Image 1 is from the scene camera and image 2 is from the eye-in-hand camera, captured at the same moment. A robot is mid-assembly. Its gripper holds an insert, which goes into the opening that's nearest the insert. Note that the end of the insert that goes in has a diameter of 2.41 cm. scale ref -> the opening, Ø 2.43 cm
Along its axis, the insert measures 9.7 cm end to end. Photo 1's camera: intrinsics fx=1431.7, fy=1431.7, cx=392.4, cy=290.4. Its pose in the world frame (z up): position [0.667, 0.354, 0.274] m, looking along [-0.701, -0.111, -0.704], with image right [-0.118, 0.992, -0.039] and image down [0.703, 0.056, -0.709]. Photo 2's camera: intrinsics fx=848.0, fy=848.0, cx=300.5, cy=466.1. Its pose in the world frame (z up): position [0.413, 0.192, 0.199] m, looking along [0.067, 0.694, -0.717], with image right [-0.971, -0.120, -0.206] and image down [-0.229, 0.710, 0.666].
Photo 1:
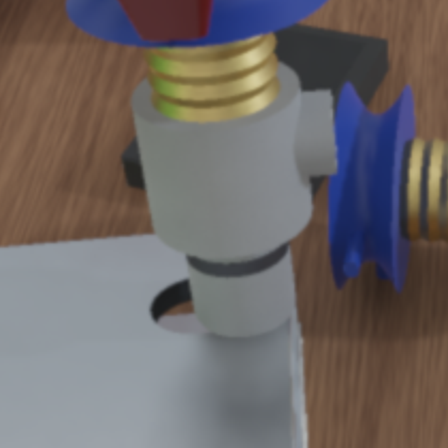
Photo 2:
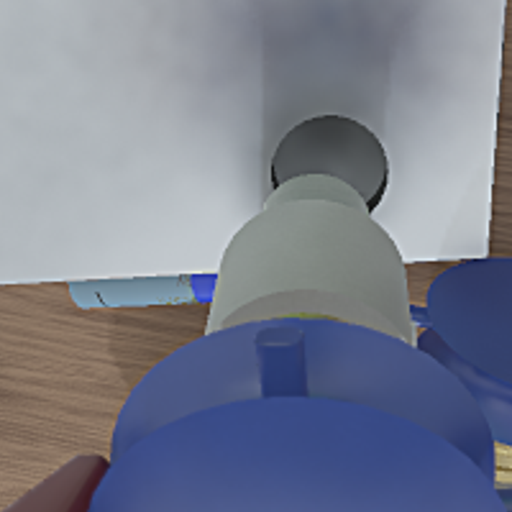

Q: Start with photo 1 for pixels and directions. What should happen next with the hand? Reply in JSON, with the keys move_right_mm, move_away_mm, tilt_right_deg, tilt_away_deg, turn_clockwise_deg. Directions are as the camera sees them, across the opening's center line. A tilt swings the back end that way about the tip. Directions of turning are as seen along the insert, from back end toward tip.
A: {"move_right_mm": -10.6, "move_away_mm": 4.9, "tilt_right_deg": 0, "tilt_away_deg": 0, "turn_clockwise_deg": 0}
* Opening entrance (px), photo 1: (200, 304)
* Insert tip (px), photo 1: (245, 308)
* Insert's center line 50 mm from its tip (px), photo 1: (220, 123)
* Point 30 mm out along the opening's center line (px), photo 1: (183, 197)
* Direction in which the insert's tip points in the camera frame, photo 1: [0.05, 0.82, 0.57]
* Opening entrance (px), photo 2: (329, 175)
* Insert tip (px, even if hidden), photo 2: (315, 225)
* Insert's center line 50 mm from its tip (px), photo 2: (308, 358)
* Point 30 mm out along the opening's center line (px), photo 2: (327, 243)
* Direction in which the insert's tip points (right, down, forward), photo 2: [0.04, -0.67, 0.74]
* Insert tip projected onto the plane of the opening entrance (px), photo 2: (315, 225)
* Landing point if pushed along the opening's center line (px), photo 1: (245, 309)
